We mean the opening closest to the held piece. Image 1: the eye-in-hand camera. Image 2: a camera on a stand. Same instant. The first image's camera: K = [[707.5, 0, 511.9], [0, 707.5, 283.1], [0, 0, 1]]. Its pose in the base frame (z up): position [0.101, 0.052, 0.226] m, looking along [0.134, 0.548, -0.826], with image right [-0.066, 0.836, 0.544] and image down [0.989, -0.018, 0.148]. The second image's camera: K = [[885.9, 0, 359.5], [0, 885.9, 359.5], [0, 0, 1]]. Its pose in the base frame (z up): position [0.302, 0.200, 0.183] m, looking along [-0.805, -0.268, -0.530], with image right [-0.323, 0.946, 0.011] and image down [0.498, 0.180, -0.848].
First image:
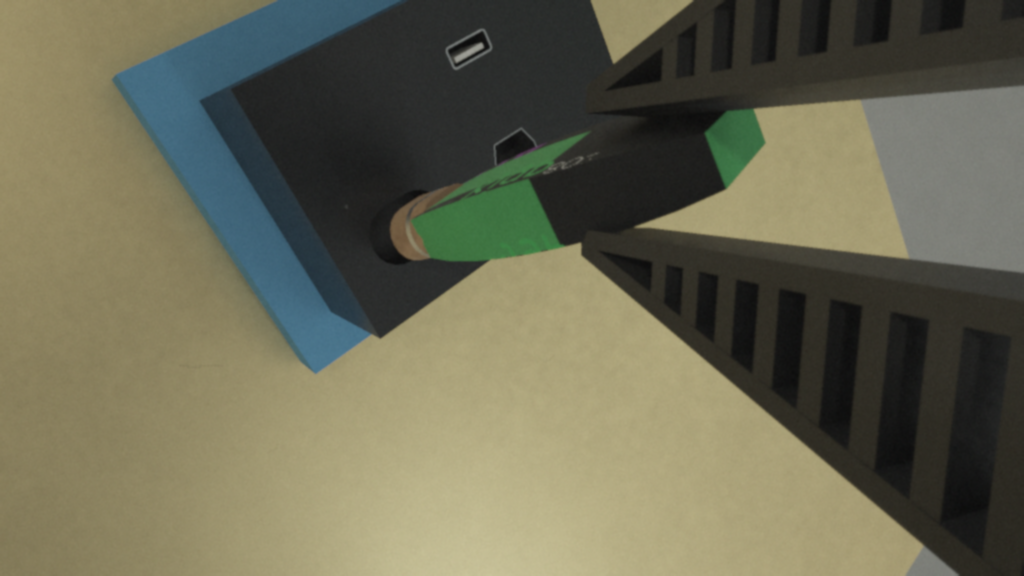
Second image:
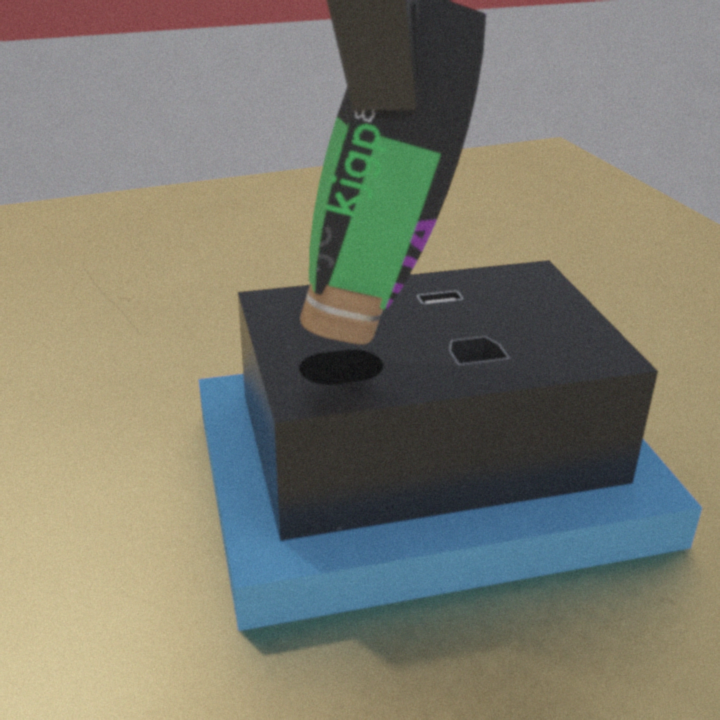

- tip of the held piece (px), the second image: (335, 330)
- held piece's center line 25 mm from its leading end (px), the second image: (364, 242)
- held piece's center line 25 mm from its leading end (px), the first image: (488, 208)
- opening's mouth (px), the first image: (408, 227)
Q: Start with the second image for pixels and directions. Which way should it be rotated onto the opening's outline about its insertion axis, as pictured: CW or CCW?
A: CCW
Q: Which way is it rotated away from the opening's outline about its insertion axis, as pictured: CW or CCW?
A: CW
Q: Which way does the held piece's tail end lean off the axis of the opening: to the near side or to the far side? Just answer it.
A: far side
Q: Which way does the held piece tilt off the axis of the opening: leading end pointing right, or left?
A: left
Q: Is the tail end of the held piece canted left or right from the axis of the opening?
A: right
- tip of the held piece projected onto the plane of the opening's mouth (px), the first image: (402, 224)
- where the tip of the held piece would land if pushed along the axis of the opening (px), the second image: (336, 363)
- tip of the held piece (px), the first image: (420, 227)
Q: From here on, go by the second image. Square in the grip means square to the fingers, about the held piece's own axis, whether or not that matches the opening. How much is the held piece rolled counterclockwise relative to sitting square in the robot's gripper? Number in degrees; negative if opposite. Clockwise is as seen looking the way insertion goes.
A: 25
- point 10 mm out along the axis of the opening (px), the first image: (425, 230)
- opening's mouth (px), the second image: (341, 366)
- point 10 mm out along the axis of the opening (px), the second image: (341, 334)
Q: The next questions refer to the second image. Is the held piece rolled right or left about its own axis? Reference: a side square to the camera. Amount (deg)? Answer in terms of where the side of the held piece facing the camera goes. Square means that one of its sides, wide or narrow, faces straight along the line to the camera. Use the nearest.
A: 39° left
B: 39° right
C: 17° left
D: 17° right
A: D
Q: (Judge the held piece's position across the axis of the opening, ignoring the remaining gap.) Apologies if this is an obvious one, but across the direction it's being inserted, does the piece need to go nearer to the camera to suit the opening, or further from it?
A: nearer
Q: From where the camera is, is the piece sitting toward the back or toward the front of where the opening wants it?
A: back
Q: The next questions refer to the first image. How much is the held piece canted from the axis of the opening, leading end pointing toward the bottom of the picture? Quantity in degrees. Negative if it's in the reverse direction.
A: 17
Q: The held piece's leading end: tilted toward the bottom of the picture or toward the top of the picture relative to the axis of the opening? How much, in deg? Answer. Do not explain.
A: 17° down
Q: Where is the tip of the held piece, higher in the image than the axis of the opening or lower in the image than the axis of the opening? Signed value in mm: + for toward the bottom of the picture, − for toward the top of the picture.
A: -0.5
